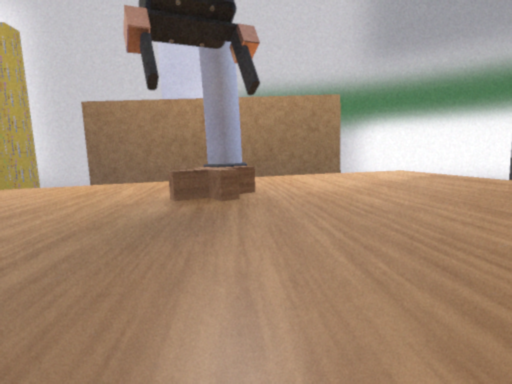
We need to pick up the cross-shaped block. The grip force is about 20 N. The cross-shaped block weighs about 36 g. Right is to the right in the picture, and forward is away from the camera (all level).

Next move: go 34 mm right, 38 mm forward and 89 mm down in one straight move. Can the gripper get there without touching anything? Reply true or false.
false
